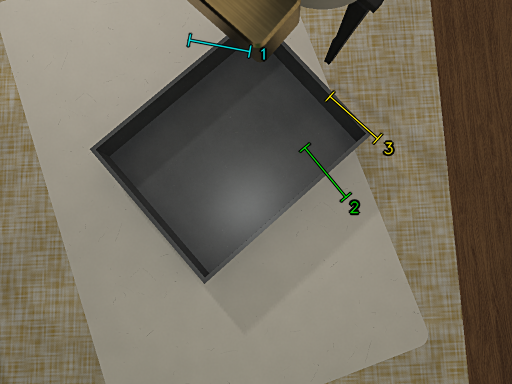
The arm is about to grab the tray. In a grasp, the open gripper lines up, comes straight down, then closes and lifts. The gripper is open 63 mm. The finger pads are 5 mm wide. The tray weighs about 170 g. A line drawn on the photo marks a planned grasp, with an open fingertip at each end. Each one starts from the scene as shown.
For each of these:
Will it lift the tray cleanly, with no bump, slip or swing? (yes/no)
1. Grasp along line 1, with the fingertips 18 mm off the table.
no
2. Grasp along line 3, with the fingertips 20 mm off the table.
no
